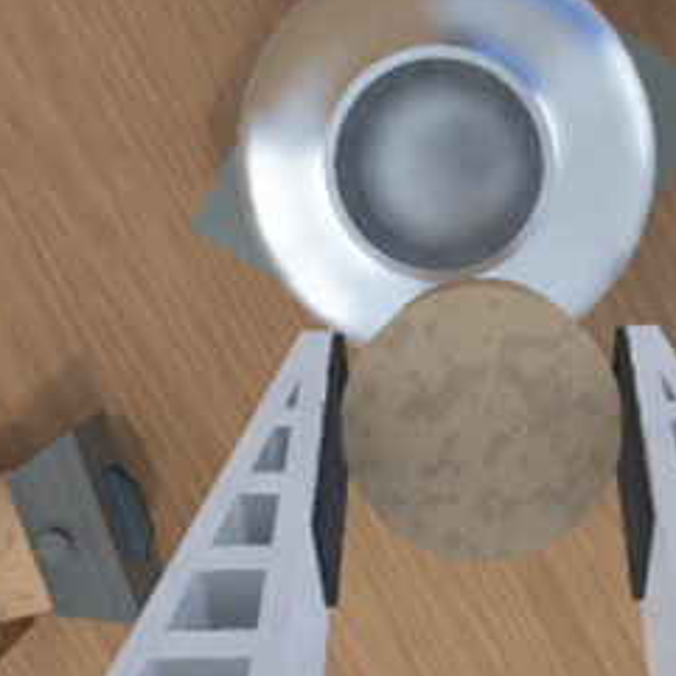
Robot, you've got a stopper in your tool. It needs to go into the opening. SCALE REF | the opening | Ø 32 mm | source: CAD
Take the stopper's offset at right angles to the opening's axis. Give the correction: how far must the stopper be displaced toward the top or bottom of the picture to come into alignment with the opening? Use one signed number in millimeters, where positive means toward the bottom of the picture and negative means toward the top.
-29 mm

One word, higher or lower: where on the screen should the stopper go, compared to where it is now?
higher

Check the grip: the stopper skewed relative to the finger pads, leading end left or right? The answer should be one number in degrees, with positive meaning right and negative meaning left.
0

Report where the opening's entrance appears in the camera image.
(439, 166)

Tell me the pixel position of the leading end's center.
(480, 368)

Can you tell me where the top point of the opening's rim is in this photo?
(437, 57)

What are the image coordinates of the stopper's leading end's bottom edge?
(481, 448)

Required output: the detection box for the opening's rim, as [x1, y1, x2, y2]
[334, 58, 543, 270]

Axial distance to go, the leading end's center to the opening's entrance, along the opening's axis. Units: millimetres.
Can't tell exactly from nearly end-on: roughly 6 to 26 mm. A look from the side would settle it.

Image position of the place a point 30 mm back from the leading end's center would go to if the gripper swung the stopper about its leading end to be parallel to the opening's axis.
(481, 411)

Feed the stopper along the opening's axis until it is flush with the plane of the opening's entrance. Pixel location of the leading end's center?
(480, 355)

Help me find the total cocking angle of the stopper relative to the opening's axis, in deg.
0°
